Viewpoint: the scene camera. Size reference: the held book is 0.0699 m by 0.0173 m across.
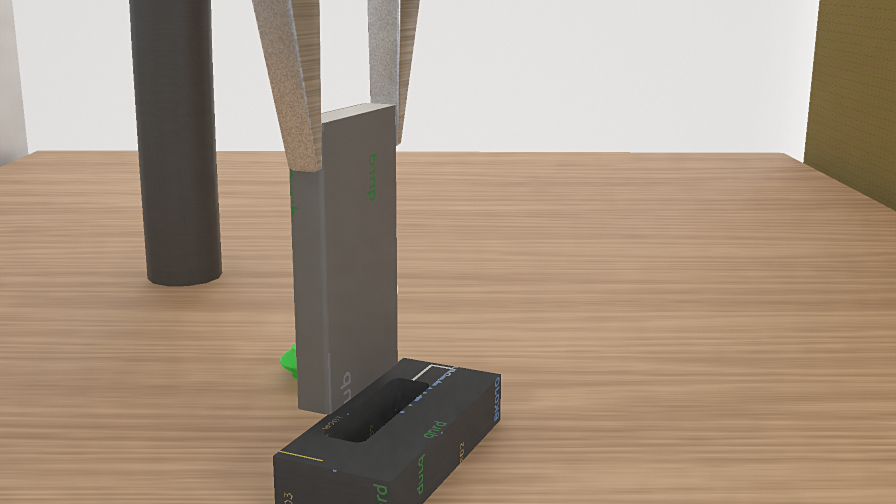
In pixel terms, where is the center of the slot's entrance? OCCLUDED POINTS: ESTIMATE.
(379, 407)
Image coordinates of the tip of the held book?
(350, 384)
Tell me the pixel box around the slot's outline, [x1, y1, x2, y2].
[319, 376, 432, 444]
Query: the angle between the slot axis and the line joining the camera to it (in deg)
66°
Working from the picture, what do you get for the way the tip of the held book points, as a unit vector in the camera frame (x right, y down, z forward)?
[0.00, 0.96, 0.27]
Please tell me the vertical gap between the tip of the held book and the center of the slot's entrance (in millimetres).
9 mm
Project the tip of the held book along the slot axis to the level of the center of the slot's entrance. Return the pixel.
(351, 402)
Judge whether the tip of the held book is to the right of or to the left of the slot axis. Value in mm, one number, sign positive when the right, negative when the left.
-14
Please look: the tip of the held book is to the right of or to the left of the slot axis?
Left
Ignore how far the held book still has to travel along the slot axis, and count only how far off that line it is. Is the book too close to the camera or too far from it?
Too far
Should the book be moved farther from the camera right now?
No
